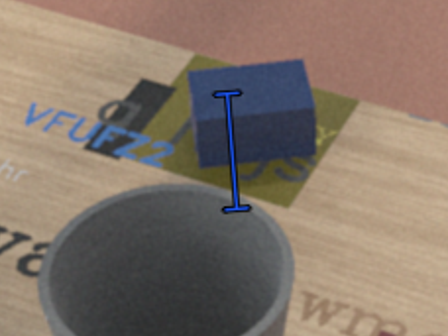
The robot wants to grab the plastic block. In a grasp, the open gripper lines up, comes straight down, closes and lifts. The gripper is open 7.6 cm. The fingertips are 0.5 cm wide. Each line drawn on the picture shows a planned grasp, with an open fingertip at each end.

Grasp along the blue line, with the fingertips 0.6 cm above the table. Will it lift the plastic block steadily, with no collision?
Yes.
